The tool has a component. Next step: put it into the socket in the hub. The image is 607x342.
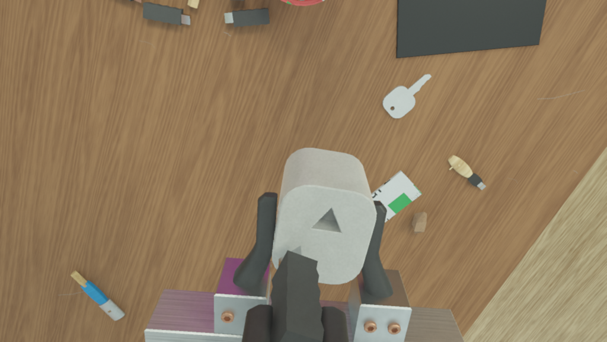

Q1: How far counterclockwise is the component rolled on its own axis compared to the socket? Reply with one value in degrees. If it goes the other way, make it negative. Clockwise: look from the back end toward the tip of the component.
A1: -15
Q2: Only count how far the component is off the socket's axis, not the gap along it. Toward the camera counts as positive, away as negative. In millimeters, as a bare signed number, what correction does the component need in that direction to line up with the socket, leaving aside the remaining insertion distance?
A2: 9.1
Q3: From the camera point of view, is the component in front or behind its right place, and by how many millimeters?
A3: Behind, 9.1 mm
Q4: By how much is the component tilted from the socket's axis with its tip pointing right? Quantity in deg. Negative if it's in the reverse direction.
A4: -2
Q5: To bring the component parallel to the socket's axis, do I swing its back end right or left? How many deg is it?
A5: 2° left
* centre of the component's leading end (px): [294, 256]
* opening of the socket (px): [327, 223]
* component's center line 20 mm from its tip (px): [294, 307]
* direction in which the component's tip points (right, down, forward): [-0.02, -0.43, 0.90]
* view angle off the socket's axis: 33°
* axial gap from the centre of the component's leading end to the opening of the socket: 3.1 mm
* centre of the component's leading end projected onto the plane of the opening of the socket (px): [294, 250]
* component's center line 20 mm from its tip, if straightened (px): [292, 307]
